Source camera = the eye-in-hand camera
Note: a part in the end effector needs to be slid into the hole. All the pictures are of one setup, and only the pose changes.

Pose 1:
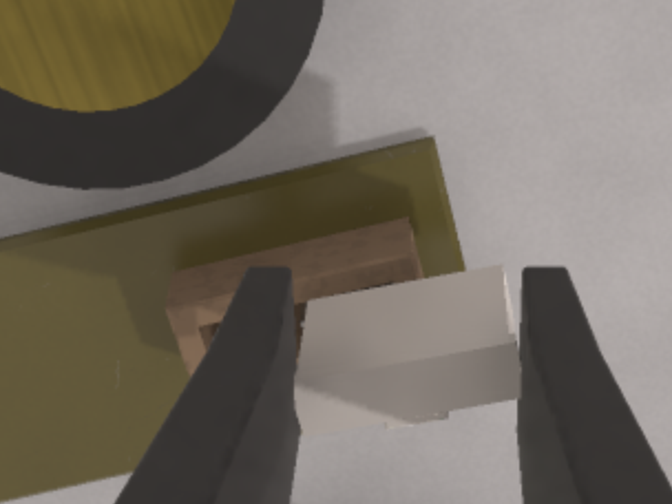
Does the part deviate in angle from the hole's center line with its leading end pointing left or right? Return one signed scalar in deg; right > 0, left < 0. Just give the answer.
4
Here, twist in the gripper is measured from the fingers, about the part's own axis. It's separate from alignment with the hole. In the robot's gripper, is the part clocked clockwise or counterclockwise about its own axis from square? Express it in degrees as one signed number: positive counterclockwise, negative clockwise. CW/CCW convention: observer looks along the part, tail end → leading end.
12
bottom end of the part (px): [410, 305]
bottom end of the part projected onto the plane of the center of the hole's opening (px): [409, 298]

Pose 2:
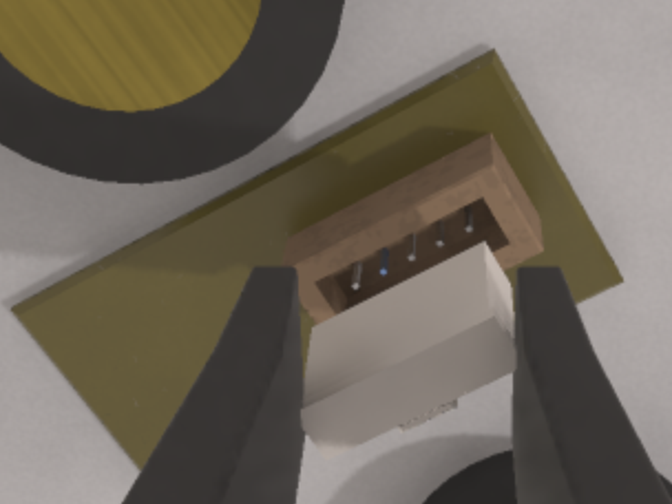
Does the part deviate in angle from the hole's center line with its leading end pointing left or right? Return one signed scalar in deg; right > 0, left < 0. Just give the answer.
0
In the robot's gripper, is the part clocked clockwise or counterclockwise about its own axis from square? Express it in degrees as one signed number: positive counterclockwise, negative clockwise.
29
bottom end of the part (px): [410, 305]
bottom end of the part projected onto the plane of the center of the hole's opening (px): [412, 264]

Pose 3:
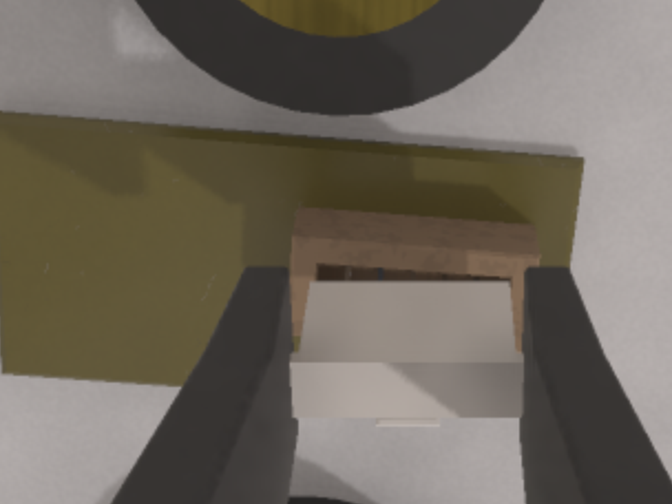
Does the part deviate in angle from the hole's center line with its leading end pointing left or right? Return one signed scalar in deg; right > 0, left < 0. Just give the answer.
0
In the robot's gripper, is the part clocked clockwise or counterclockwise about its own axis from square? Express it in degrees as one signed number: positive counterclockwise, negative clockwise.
0
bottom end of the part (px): [410, 305]
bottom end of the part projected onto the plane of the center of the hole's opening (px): [410, 280]

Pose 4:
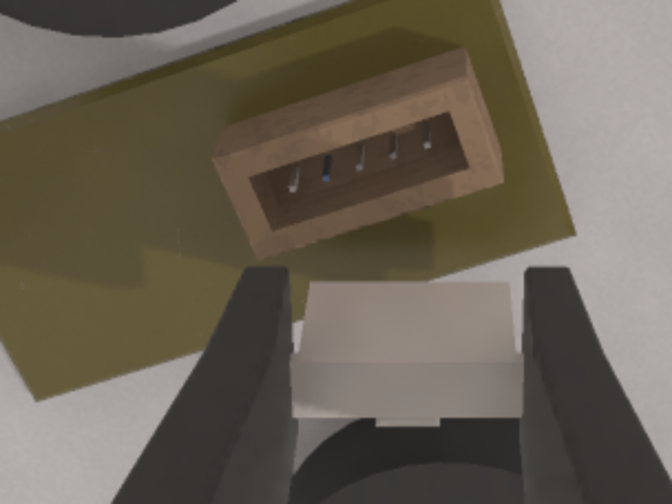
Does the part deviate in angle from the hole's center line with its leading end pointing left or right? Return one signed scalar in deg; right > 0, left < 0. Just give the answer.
0
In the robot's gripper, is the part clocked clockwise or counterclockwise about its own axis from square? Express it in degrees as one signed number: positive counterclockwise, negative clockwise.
0
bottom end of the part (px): [410, 305]
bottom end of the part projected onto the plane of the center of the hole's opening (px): [410, 303]

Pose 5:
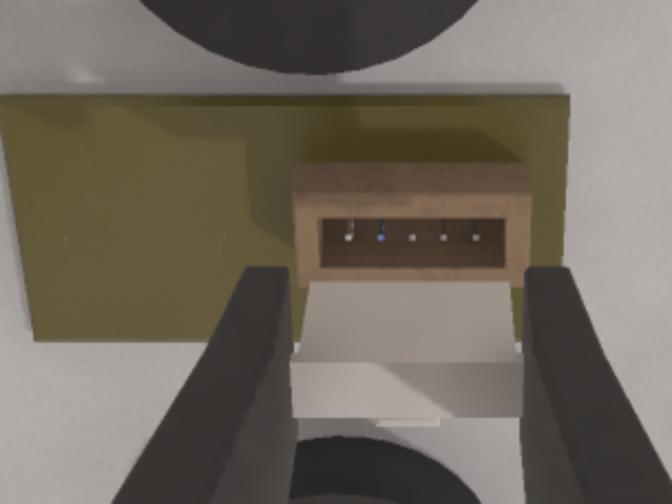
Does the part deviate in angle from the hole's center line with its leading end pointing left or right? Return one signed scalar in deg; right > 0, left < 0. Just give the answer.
0
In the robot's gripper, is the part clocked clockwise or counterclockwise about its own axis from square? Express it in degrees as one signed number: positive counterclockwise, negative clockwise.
0
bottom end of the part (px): [410, 305]
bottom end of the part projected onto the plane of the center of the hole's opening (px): [412, 242]

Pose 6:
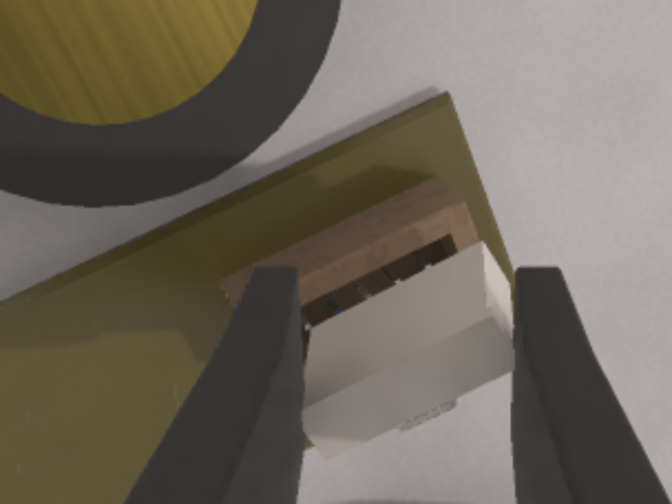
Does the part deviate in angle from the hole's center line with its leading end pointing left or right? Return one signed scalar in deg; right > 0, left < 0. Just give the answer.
19
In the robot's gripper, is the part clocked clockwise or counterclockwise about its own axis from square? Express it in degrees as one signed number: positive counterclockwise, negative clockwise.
30
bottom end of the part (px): [409, 305]
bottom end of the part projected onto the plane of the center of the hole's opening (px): [398, 292]

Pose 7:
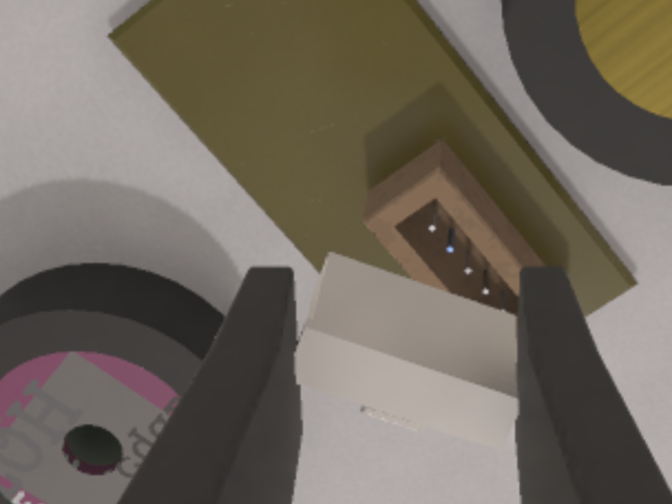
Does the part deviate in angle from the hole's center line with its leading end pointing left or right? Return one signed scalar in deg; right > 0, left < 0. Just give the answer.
0
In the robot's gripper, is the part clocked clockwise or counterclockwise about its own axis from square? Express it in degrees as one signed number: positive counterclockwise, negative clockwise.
-20
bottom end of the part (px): [414, 305]
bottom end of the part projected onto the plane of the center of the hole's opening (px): [425, 204]

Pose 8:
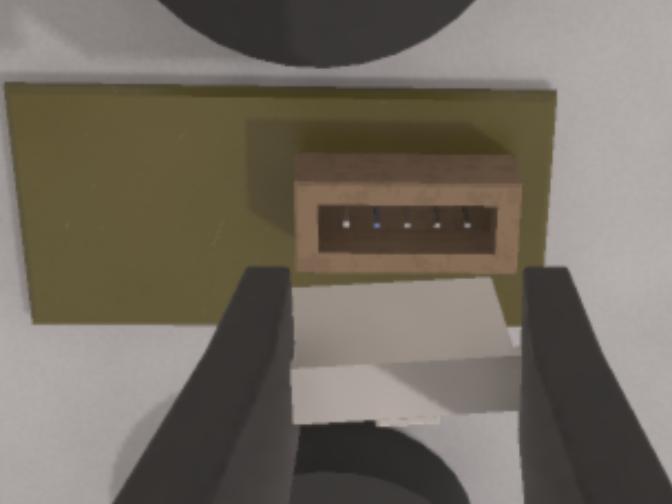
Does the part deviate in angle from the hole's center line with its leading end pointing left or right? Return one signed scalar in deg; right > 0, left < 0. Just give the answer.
-4
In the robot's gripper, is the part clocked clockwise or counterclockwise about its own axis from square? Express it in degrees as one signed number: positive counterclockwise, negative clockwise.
0
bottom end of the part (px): [392, 305]
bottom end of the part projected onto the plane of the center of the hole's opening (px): [388, 213]
